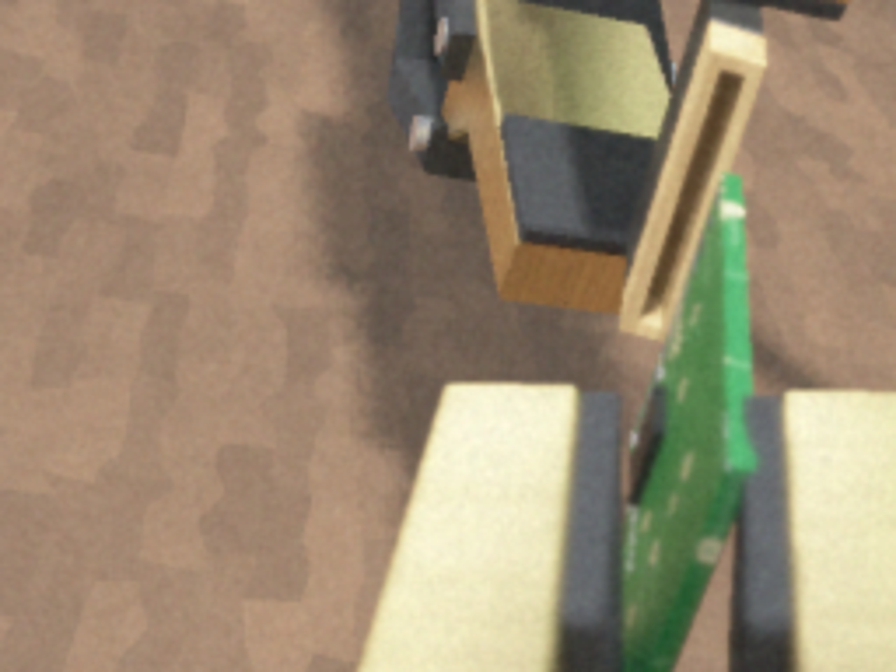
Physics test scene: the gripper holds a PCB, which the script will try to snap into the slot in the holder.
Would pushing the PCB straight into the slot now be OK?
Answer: Yes. It's lined up and straight, so slide it straight in.

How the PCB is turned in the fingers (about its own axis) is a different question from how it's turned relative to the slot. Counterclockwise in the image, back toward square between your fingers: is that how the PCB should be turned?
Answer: Yes

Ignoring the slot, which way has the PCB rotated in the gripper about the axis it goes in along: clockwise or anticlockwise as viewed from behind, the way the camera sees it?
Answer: clockwise
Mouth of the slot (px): x=688, y=205
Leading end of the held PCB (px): x=683, y=312
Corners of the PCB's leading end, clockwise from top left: x=721, y=170, x=741, y=175, x=649, y=440, x=631, y=435
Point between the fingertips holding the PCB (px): x=677, y=533
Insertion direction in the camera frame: [0.04, -0.58, 0.81]
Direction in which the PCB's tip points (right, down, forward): [0.04, -0.58, 0.81]
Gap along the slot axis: 20.3 mm
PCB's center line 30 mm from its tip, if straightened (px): x=677, y=534
